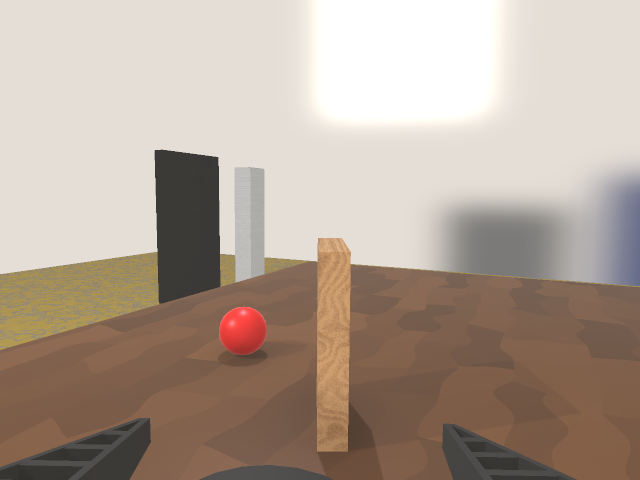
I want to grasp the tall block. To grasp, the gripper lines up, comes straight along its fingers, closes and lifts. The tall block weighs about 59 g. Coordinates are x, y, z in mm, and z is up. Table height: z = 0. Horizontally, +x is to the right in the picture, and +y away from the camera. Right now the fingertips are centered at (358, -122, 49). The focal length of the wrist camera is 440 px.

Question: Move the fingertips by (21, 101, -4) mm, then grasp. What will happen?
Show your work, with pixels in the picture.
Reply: Open fingertips: (259, 340) and (429, 342)
Their height above the table: 44 mm
Way in: clear.
The fingers overlap it by 31 mm from their tips.
Width at the pads: 16 mm
Once gripped, the pads press on it head-on.
Weight: about 59 g
Center of mass: (331, 332)
The pads can hold that.
Answer: It's held firmly, and lifts cleanly.

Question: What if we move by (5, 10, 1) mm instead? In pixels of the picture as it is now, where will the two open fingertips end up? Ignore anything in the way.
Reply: (177, 410) and (450, 415)

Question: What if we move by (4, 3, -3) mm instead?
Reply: (167, 433) and (453, 439)

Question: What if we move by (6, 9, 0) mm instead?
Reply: (178, 416) and (453, 421)

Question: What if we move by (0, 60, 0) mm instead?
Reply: (201, 360) and (405, 363)

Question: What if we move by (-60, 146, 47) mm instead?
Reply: (141, 237) and (286, 239)
